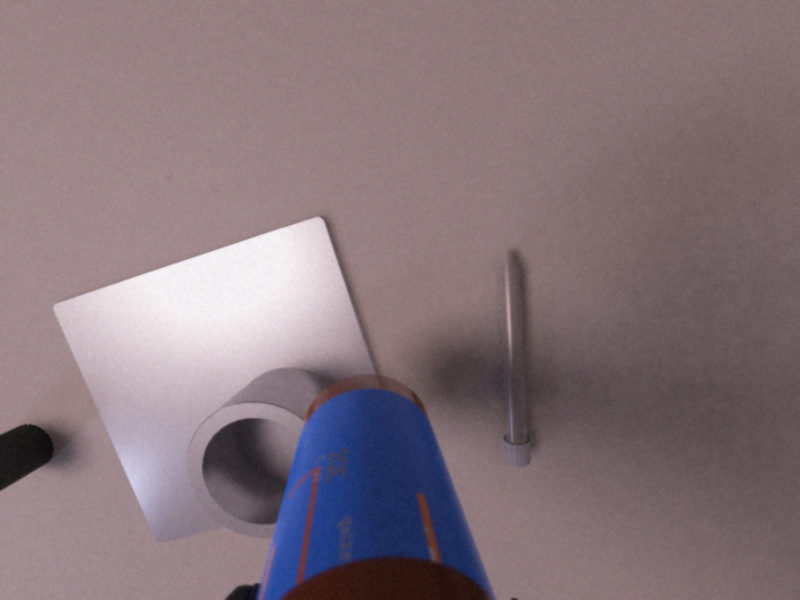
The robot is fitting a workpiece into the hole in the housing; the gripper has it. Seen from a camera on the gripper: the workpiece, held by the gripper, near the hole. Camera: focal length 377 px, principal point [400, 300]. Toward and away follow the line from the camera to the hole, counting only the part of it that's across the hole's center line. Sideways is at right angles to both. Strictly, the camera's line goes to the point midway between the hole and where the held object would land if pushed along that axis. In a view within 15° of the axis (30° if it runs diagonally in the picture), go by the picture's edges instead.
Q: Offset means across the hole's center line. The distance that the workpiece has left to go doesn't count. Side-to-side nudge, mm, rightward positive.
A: -24.6 mm
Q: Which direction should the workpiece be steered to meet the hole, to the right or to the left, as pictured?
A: It should be steered to the left.
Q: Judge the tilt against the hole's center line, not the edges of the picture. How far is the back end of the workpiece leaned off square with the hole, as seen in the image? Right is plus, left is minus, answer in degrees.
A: 9°
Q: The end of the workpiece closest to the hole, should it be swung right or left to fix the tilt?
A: It should be swung right.
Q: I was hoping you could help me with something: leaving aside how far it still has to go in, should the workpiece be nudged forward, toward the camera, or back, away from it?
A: back
